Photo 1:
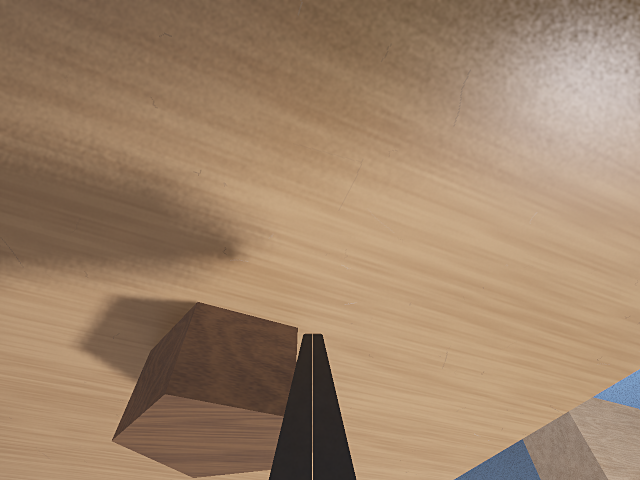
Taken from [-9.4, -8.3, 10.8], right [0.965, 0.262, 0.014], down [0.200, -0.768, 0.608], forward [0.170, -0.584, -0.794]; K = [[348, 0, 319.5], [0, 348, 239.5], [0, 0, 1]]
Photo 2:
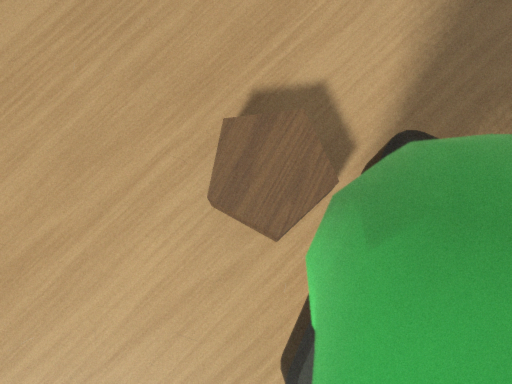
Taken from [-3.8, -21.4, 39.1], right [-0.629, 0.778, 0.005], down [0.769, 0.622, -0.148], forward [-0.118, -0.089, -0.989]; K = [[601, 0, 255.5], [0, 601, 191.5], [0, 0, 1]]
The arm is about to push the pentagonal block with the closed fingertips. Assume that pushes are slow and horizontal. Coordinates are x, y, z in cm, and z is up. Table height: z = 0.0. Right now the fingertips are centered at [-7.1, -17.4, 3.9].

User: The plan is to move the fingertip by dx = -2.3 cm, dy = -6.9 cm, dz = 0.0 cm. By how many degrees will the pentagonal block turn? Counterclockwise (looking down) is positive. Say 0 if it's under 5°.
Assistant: 0

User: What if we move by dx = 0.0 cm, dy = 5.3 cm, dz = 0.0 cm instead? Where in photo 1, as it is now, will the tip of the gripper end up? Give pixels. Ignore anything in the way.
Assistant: [369, 204]
